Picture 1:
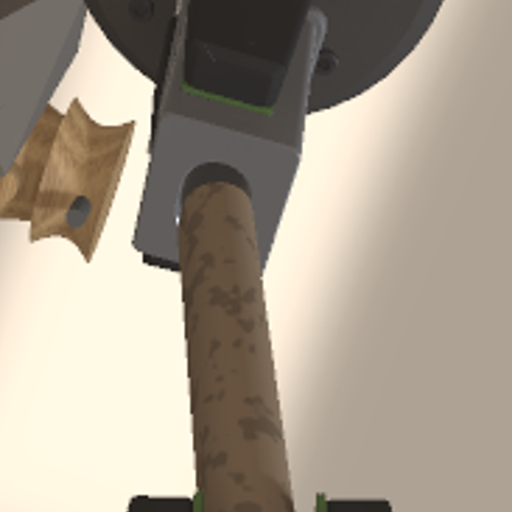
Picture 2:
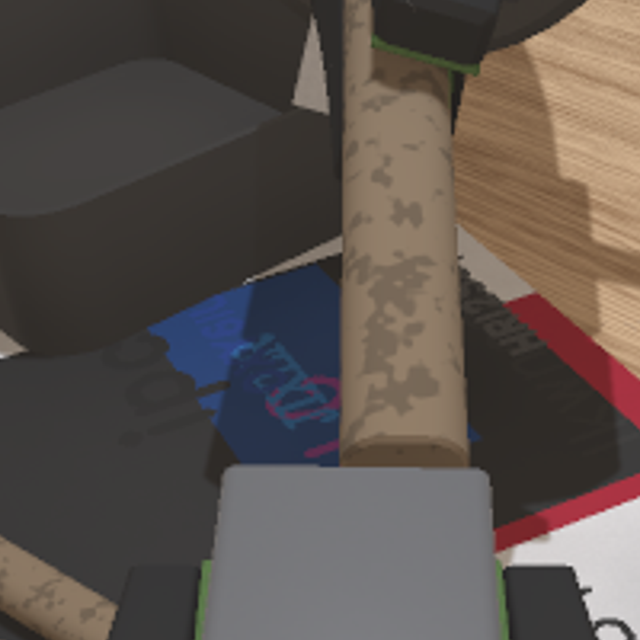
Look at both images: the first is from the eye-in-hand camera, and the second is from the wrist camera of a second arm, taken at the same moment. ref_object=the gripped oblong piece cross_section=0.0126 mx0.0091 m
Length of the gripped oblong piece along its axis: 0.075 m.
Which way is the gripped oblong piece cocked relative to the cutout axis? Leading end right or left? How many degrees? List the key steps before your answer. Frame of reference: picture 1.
Leading end at [214, 220]
30 mm back along its center line: [231, 385]
If it were straight, that would be at [184, 373]
The difference has a component of 49.4 px right
At about 8.74 px/mm, that's 49.4 / 8.74 = 5.7 mm
Its back end leans asin(5.7 / 30) = 11° that way, so its leading end points left
Answer: left, 11 degrees

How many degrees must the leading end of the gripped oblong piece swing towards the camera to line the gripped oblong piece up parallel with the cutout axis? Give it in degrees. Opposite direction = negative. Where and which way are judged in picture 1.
-2

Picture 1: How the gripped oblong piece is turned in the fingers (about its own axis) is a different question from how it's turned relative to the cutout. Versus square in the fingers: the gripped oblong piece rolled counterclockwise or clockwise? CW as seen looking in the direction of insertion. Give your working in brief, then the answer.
Across its leading end, its midline runs from [183, 216] to [244, 223]
Square in the fingers, that would run from [183, 221] to [245, 218]
So it's rolled about 12° clockwise
Answer: clockwise

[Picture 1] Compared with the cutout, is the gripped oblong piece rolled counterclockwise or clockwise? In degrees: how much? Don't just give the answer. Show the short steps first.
Across its leading end, its midline runs from [183, 216] to [244, 223]
Matched to the cutout, that would run from [183, 215] to [244, 224]
So it's rolled about 2° counterclockwise
Answer: counterclockwise, 2 degrees

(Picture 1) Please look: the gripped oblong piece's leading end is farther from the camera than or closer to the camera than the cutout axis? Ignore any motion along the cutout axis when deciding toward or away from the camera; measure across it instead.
closer
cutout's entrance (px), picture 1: [212, 203]
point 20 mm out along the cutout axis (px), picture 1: [194, 292]
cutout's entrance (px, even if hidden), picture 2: [356, 544]
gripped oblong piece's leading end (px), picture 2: [404, 469]
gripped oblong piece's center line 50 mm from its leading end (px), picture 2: [397, 125]
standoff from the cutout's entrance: 10.0 mm
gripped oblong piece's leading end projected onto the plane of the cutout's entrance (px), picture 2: [405, 542]
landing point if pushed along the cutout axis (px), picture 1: [222, 177]

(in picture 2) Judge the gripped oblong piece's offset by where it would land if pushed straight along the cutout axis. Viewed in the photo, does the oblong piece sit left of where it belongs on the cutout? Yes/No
No
